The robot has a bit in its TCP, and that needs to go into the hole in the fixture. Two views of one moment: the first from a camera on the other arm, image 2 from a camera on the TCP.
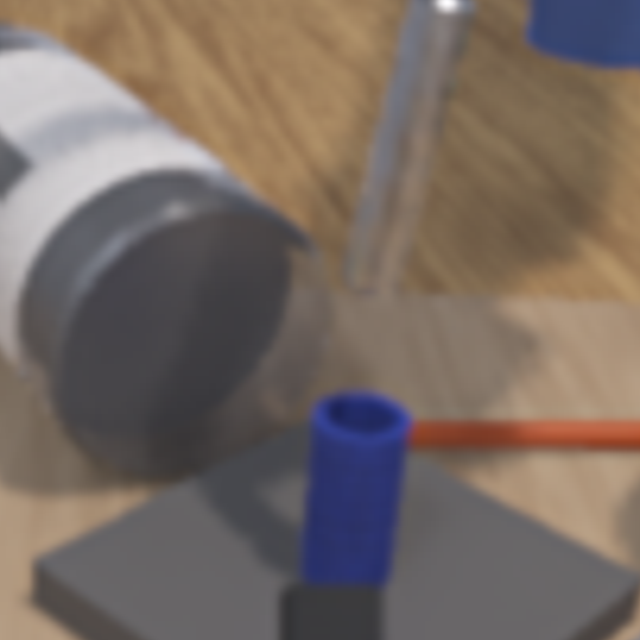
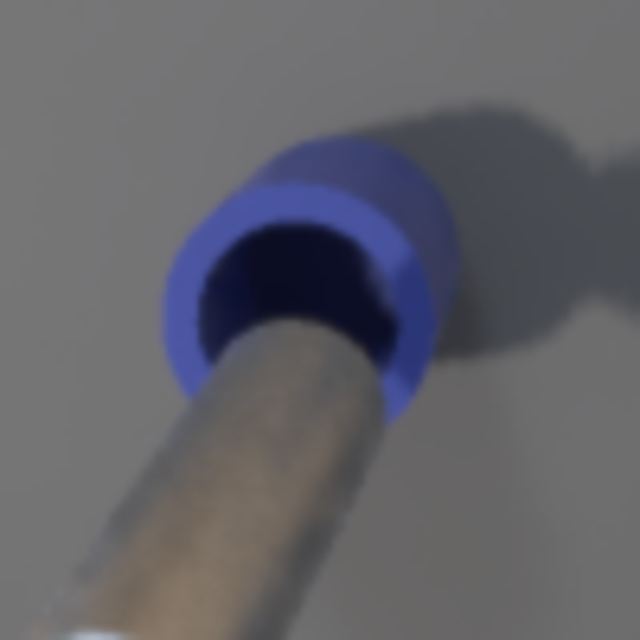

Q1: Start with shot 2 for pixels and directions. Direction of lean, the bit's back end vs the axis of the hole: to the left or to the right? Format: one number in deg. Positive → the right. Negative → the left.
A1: -5
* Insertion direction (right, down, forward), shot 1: [-0.07, 0.81, 0.58]
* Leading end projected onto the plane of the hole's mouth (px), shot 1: [356, 408]
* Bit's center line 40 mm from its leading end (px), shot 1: [428, 57]
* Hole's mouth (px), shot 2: [297, 323]
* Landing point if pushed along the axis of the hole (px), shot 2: [336, 342]
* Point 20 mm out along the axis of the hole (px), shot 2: [263, 373]
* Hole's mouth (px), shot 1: [362, 415]
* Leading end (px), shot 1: [369, 285]
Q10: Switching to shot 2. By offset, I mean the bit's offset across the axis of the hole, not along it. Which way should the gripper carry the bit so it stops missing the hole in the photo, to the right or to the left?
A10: It should carry it to the left.
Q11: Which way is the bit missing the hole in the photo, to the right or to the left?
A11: It's missing it to the right.
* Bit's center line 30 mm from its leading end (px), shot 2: [192, 589]
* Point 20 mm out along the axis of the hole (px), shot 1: [373, 312]
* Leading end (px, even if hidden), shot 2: [299, 405]
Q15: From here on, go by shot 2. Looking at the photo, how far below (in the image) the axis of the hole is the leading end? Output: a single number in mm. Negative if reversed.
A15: 1.2
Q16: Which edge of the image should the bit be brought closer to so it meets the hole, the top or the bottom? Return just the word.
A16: top
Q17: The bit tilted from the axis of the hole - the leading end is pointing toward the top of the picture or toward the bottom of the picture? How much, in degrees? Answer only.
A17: Up, 7°
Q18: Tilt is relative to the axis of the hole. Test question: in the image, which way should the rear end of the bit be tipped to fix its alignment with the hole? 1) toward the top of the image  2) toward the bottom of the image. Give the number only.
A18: 1
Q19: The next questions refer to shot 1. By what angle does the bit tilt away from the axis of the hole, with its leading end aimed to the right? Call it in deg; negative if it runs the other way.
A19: -8
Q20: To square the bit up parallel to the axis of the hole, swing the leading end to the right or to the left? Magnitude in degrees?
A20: Right, 8°
